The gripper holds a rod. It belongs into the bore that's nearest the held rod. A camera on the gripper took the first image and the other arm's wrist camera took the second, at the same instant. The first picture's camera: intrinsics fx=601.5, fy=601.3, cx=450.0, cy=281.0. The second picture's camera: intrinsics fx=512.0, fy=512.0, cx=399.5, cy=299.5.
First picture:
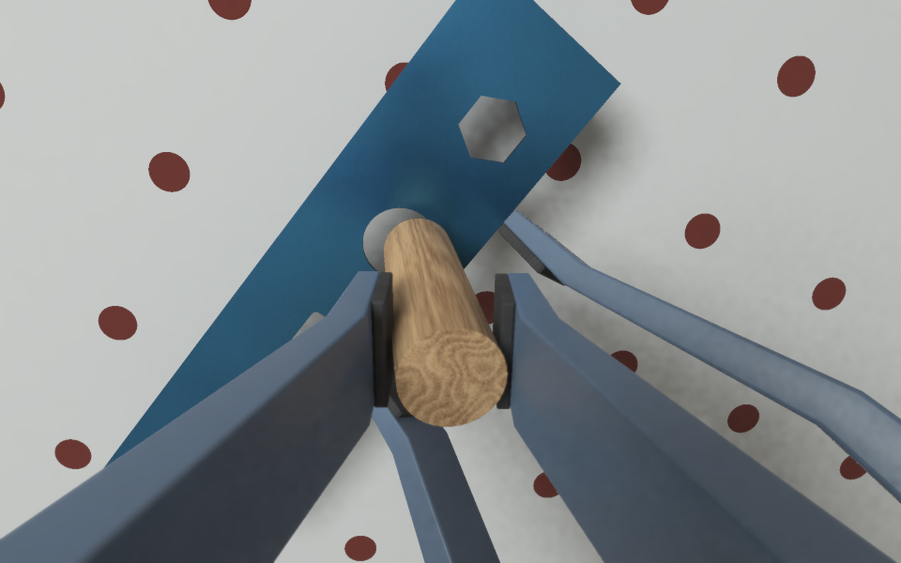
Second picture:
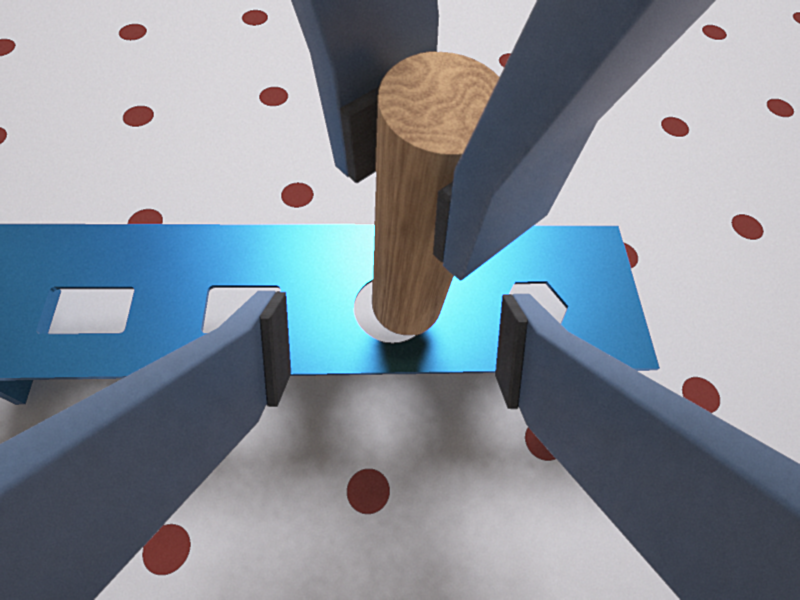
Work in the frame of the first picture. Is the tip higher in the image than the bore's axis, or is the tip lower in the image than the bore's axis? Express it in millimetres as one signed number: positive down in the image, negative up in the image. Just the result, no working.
-0.5

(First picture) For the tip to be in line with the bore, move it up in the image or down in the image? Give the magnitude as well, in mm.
0.5 mm down

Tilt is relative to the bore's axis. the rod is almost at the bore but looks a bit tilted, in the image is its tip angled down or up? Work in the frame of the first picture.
its tip is angled up.

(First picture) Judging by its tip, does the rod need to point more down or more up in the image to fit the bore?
down

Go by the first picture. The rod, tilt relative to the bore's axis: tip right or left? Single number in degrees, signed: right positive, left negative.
-3.7
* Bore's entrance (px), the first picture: (400, 244)
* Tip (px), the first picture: (417, 251)
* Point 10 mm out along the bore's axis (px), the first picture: (399, 254)
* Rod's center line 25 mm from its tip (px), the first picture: (427, 285)
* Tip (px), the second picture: (407, 302)
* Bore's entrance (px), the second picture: (391, 307)
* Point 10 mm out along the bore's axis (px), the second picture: (393, 289)
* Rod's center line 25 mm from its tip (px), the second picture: (416, 253)
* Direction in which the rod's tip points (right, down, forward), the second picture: [-0.06, 0.40, 0.91]
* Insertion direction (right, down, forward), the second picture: [-0.05, 0.47, 0.88]
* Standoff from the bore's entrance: 9.3 mm
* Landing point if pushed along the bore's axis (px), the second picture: (404, 318)
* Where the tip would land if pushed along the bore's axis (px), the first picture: (417, 242)

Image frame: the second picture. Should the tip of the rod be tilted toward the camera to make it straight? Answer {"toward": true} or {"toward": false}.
{"toward": true}

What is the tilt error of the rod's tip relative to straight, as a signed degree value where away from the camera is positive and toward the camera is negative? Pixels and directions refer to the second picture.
+4.3°
